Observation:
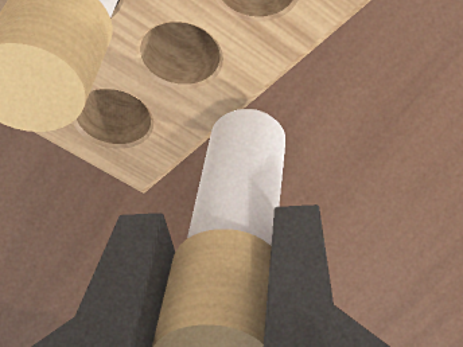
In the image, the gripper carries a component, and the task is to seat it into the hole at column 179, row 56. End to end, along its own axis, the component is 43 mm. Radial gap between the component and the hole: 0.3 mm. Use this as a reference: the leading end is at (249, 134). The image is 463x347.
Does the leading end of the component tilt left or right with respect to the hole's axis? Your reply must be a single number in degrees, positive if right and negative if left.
1
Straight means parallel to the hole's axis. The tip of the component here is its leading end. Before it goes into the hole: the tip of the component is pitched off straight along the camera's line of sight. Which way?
Away from the lens
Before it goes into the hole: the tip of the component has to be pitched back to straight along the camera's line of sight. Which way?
Toward the lens
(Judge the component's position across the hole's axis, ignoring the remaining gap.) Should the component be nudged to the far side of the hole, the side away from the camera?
No
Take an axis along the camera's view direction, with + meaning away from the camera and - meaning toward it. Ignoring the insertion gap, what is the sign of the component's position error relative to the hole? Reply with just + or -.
+
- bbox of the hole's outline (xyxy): [139, 24, 219, 86]
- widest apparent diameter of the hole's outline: 81 px
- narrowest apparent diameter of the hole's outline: 61 px
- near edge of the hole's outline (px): (184, 25)
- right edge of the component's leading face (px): (281, 140)
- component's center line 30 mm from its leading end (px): (225, 278)
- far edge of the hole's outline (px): (175, 85)
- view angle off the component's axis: 41 degrees
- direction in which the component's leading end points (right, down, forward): [-0.01, -0.54, 0.84]
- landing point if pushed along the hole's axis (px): (251, 113)
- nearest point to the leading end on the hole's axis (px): (174, 76)
